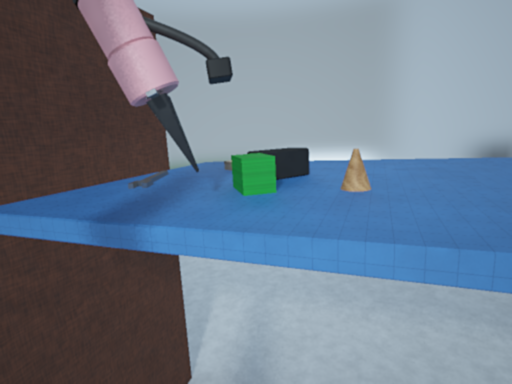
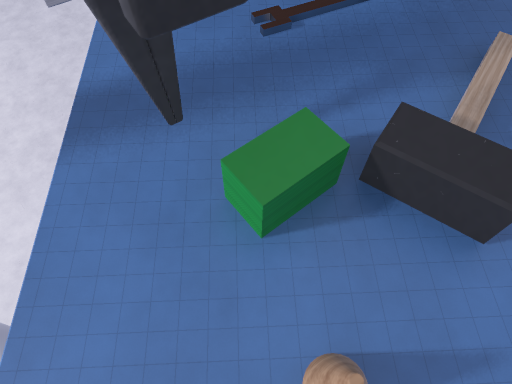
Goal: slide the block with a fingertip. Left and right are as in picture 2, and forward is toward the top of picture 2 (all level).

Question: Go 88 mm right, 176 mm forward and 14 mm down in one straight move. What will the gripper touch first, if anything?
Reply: Nothing
